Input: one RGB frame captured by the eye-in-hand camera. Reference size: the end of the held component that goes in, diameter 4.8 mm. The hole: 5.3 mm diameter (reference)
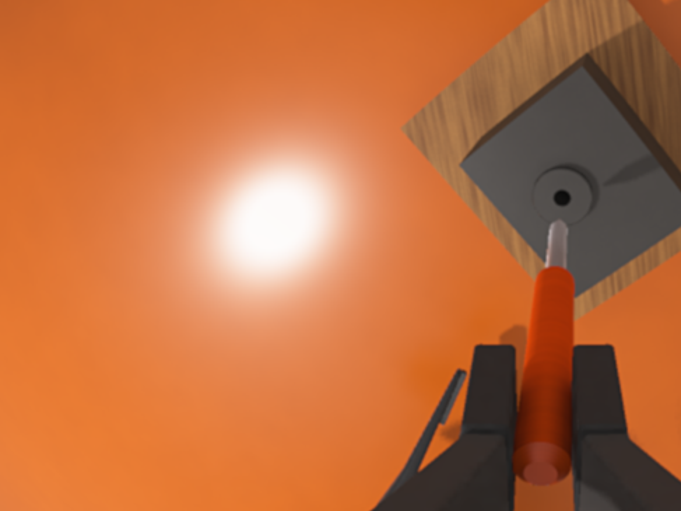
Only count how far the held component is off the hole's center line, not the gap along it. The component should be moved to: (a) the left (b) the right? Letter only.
a
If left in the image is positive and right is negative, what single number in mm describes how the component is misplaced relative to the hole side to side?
-0.7 mm
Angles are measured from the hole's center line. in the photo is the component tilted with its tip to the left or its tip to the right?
left
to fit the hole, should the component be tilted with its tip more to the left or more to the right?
right
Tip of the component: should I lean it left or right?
Right.
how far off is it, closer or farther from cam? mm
farther, 2.9 mm
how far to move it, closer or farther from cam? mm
closer, 2.9 mm
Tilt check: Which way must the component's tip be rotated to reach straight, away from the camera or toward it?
The tip must be rotated 2° toward the camera.
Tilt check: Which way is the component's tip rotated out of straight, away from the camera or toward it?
The tip is rotated 2° away from the camera.
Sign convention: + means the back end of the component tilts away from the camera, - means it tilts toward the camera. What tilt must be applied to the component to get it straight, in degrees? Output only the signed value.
+2
